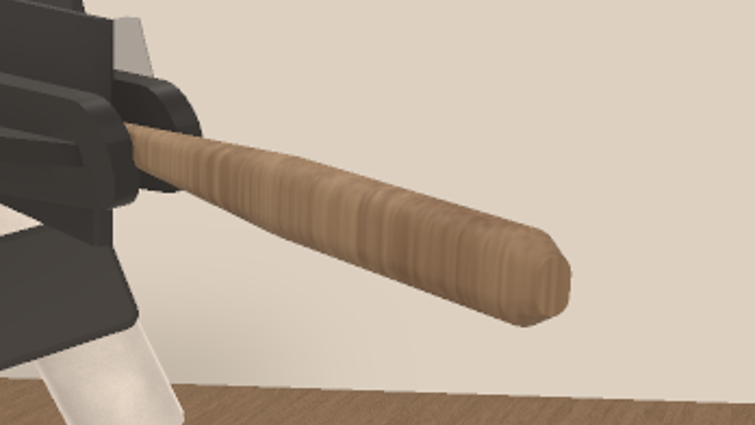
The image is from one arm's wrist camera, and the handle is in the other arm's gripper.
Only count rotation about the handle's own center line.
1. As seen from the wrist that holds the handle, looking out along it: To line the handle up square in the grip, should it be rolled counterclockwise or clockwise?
Clockwise
